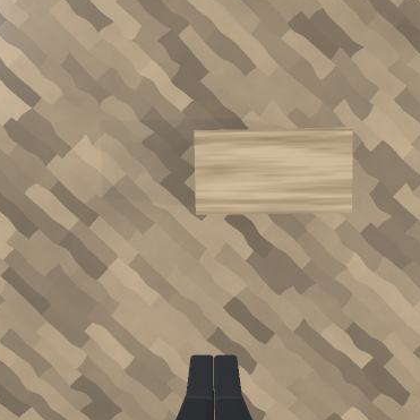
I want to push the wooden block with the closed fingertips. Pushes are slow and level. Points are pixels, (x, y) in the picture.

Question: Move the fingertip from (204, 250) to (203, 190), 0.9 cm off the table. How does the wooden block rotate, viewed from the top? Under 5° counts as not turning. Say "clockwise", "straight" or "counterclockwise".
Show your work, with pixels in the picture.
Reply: In the picture, it goes mostly up.
The center of mass is at (267, 172).
The push's line passes left of the center of mass.
Pushing up, left of the center of mass, turns it clockwise.
Answer: clockwise
